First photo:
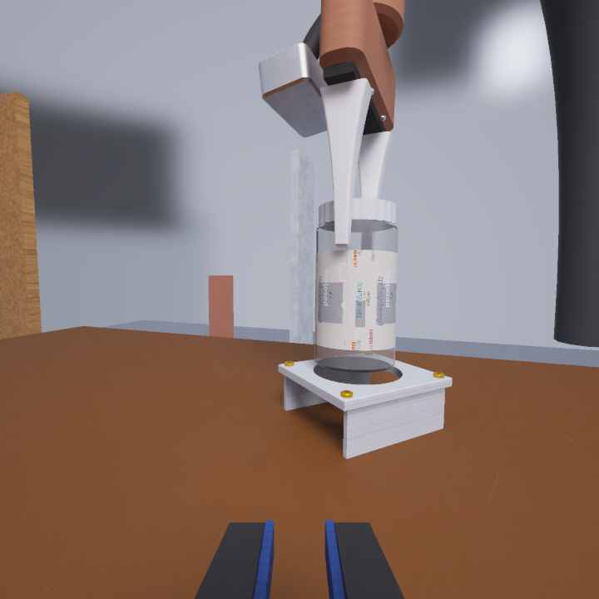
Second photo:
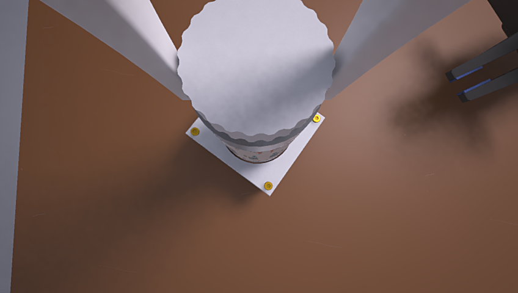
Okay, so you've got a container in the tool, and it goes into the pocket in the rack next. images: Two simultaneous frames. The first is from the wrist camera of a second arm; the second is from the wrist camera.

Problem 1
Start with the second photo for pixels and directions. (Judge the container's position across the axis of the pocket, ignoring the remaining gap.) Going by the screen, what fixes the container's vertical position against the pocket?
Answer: Bring it higher
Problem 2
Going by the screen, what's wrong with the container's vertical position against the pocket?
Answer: It's low
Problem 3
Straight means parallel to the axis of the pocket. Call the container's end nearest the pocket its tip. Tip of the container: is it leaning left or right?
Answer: Right.
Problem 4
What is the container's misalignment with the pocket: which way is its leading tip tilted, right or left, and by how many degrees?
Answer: Right, 3 degrees
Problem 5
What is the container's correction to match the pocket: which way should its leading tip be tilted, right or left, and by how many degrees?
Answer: Left, 3 degrees
